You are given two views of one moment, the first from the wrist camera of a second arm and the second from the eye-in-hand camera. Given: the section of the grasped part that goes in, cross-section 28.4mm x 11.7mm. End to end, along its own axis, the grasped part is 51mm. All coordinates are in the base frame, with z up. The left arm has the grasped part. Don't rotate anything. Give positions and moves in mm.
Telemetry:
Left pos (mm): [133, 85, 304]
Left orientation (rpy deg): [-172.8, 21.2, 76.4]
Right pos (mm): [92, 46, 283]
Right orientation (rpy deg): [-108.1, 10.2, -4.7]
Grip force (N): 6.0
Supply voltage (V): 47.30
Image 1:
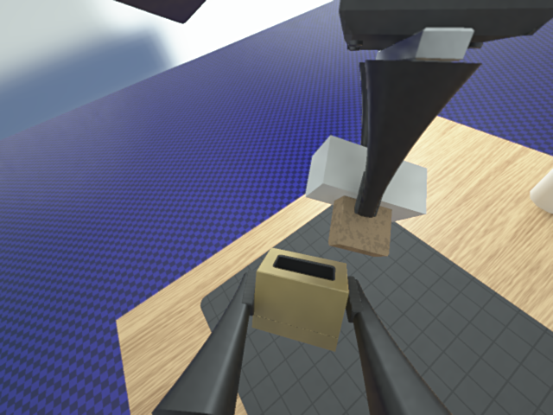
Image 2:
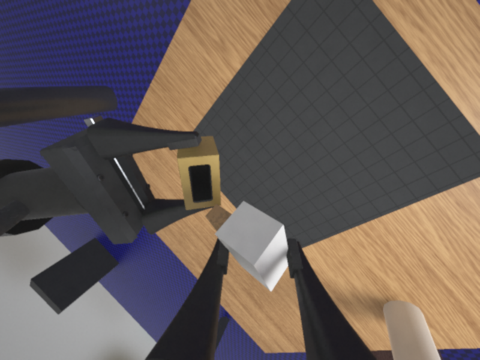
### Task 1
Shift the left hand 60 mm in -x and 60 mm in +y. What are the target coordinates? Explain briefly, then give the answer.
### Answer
Now at [133, 85, 304]
Move by [-60, 60, 0]
x: 133 - 60 = 73
y: 85 + 60 = 145
z: 304 + 0 = 304
So: [73, 145, 304]

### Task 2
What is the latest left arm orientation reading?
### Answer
[-172.8, 21.2, 76.4]
